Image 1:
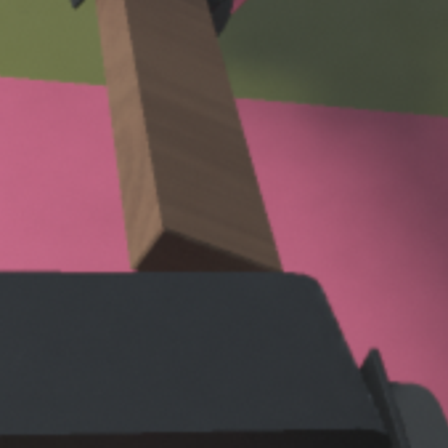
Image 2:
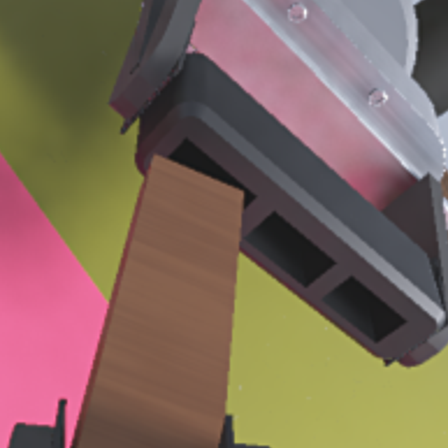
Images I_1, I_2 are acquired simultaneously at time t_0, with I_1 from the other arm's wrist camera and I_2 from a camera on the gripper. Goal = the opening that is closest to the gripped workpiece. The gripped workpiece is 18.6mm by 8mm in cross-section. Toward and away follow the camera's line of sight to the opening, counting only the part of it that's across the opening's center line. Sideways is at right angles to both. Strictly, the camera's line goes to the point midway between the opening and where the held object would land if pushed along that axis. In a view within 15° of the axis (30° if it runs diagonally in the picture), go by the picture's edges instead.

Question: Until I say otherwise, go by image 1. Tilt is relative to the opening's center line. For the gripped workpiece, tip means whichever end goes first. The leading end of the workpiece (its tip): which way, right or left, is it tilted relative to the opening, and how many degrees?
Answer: Left, 4.8°
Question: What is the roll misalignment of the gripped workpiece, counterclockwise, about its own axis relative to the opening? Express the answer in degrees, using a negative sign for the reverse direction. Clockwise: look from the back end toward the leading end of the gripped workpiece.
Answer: 19.0
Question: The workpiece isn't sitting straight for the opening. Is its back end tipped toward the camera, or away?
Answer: Away
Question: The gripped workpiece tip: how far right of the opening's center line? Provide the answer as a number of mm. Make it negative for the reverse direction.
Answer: 5.0
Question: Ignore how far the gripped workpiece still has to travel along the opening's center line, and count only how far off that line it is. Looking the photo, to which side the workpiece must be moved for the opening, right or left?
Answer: Left
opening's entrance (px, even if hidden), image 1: [183, 328]
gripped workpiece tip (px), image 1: [207, 272]
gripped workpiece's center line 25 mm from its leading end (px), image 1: [183, 156]
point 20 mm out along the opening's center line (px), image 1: [152, 223]
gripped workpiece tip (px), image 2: [191, 189]
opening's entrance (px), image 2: [207, 183]
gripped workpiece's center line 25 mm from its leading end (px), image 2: [179, 258]
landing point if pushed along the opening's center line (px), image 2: [192, 165]
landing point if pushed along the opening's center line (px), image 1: [224, 323]
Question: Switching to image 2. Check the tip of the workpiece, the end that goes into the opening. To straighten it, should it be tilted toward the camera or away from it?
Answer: Toward the camera
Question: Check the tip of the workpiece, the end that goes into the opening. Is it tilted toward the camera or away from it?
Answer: Away from it
